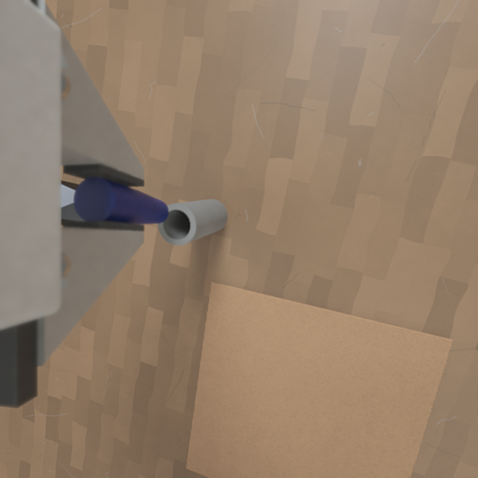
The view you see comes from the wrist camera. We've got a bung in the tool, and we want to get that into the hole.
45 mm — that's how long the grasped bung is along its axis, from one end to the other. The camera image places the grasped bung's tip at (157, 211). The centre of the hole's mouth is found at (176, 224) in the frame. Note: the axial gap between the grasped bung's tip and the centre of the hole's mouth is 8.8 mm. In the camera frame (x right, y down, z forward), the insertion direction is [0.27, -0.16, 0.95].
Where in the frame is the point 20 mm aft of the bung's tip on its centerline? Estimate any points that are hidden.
(135, 207)

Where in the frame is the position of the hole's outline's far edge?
(163, 227)

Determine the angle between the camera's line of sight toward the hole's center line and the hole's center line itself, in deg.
27

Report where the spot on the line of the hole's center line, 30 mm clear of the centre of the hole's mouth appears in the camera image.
(141, 233)

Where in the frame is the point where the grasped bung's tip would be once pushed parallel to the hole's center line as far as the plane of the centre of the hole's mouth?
(167, 210)

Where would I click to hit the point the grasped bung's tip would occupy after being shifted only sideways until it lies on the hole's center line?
(167, 227)

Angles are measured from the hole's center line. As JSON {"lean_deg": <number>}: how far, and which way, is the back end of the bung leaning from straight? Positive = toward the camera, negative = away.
{"lean_deg": 7}

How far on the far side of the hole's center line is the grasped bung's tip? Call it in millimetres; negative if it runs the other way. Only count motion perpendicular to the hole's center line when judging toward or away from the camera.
3.3

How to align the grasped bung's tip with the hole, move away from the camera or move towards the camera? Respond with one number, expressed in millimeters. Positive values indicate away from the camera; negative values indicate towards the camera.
-3.3

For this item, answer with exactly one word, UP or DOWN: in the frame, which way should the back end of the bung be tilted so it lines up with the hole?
DOWN

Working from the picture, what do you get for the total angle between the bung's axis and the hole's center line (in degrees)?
11
